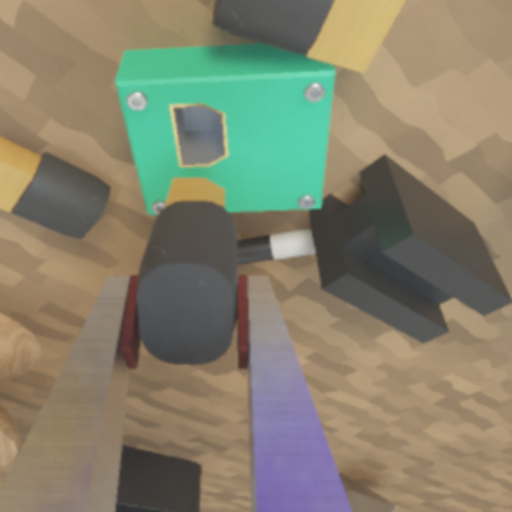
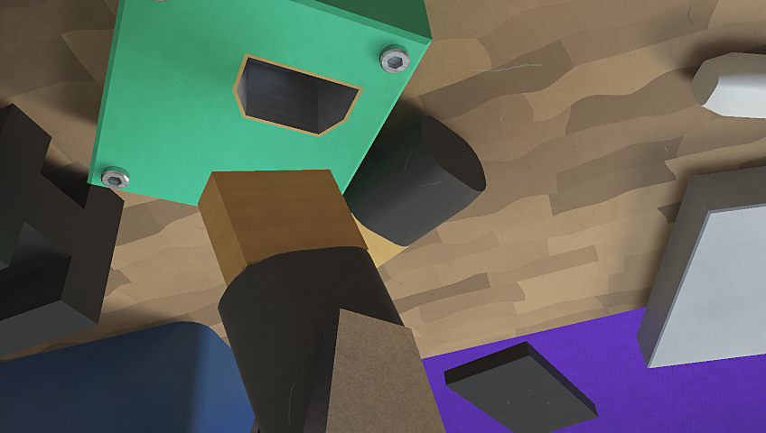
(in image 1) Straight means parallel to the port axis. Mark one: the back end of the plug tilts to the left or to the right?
left
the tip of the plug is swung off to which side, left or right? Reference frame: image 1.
right
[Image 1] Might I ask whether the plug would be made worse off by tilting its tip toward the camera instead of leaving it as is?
No
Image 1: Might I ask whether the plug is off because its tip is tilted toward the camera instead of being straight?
No
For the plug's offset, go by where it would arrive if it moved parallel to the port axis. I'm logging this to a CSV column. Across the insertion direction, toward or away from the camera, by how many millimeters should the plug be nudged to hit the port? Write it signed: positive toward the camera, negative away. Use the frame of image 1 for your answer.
5.8
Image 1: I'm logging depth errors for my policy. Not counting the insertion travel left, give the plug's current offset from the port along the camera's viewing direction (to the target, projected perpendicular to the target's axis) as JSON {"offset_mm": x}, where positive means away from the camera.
{"offset_mm": 5.8}
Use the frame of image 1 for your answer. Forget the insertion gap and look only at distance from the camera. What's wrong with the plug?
Too far from the camera.
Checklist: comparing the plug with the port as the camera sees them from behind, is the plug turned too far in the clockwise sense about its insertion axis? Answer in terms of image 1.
Yes
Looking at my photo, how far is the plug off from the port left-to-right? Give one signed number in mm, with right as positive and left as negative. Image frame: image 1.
+1.1 mm
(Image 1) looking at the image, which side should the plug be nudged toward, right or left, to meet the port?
left
